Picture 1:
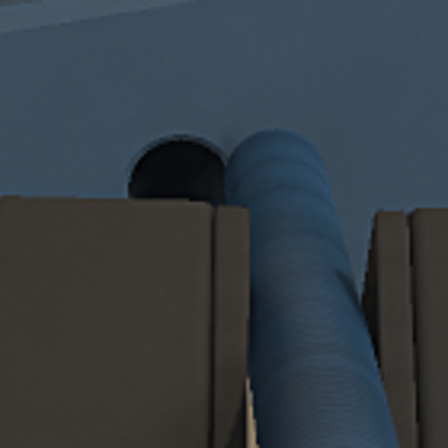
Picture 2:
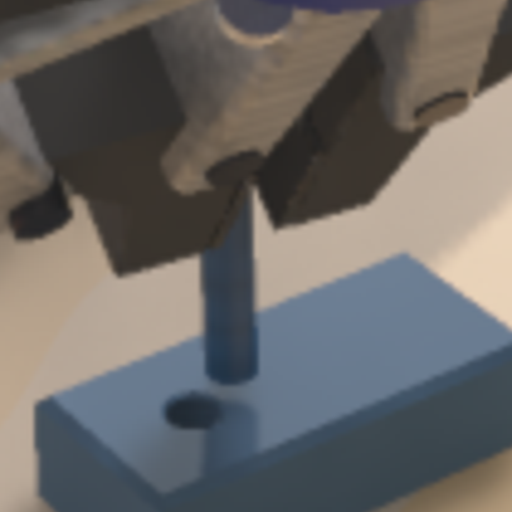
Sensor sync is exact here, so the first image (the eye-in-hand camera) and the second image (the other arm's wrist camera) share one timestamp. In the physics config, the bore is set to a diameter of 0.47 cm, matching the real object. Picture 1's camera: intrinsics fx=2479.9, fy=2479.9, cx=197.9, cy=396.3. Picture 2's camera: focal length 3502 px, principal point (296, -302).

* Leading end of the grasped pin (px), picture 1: (275, 177)
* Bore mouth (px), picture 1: (180, 192)
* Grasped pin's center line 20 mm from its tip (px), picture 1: (303, 324)
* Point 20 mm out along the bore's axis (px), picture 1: (203, 356)
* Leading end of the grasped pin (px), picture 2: (231, 370)
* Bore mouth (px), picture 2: (193, 410)
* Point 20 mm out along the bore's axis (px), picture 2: (193, 200)
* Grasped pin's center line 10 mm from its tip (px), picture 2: (227, 265)
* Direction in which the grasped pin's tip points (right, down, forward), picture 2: [0.03, 0.92, 0.39]
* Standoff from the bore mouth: 1.9 mm
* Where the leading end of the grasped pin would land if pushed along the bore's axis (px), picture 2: (231, 389)
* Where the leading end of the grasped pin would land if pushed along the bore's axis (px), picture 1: (271, 164)

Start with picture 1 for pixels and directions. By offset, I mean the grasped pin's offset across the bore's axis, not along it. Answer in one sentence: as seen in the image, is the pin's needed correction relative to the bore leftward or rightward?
Its needed correction is leftward.

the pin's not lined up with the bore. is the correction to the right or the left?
to the left

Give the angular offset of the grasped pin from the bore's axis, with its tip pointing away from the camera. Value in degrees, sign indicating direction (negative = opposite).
+2

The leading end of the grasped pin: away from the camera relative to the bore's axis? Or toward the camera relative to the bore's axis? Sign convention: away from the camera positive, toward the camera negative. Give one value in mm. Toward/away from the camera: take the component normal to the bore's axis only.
-0.4

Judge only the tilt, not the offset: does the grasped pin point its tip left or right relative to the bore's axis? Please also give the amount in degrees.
1° right

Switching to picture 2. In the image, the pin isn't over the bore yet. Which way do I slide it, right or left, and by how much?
Left, 3.1 mm

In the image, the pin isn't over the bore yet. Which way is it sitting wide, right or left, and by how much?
Right, 3.1 mm
